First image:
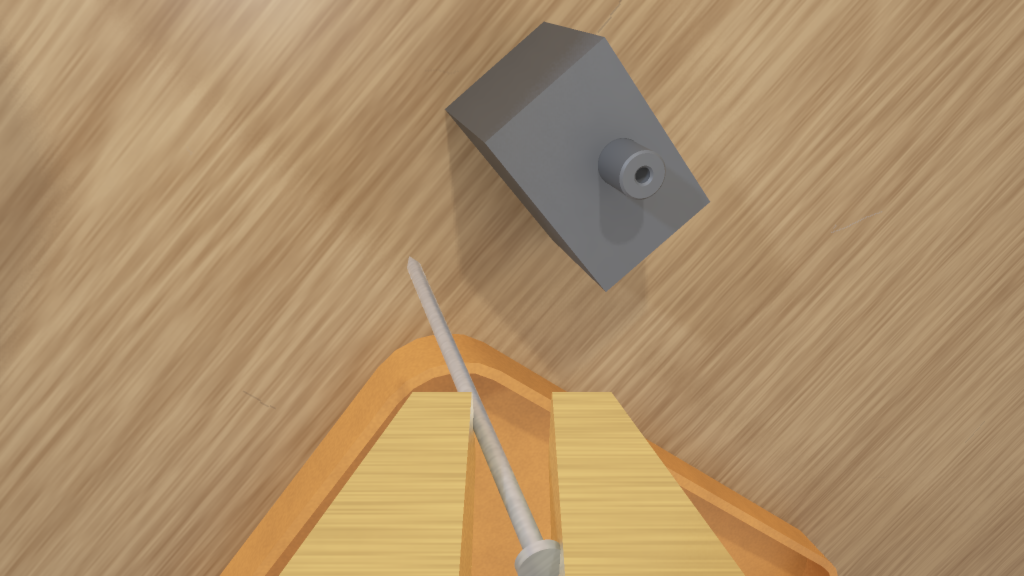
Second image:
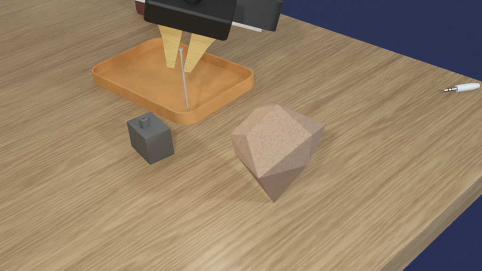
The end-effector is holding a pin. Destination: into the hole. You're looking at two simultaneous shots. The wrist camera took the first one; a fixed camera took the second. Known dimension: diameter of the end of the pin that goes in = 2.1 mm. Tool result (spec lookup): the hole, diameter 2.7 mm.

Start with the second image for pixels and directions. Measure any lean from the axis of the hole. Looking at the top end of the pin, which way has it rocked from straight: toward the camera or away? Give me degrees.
Away from the camera, 6°
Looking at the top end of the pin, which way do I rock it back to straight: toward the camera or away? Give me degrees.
Toward the camera, 6°
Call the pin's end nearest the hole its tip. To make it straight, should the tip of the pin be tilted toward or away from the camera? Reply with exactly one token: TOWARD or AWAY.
AWAY
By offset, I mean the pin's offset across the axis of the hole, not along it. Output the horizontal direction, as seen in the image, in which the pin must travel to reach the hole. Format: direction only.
left
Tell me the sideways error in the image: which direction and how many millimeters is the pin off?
Right, 40.7 mm
